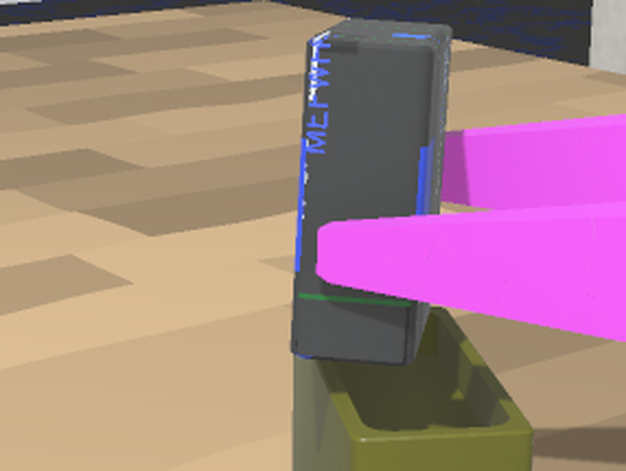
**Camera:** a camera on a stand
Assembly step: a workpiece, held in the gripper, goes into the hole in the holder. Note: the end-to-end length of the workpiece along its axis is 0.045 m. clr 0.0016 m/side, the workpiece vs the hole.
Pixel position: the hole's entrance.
(404, 365)
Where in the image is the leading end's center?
(367, 325)
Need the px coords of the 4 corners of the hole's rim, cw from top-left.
(308, 314), (434, 310), (516, 425), (367, 432)
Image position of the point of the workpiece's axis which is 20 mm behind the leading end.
(374, 198)
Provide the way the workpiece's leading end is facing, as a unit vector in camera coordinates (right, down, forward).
[-0.06, 0.98, 0.20]
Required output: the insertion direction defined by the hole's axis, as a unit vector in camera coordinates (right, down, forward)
[-0.02, 0.96, 0.29]
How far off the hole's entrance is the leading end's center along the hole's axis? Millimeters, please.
3.9 mm
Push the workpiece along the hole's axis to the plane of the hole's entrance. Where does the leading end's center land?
(366, 349)
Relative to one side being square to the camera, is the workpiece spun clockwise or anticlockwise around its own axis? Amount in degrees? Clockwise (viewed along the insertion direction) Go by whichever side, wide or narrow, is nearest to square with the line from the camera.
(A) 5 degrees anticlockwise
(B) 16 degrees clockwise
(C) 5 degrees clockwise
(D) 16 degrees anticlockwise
C
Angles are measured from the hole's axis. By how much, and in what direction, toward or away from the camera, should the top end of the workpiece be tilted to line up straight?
5° toward the camera
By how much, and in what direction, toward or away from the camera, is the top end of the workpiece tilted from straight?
5° away from the camera
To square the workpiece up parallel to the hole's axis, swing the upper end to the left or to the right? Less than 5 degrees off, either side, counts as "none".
none
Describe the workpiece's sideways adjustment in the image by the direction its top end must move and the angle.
Left, 2°
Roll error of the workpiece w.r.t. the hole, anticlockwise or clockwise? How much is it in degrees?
16 degrees clockwise
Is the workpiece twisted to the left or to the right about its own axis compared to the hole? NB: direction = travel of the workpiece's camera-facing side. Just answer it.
Left
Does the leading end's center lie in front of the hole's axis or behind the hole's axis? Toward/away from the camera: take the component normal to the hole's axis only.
Behind
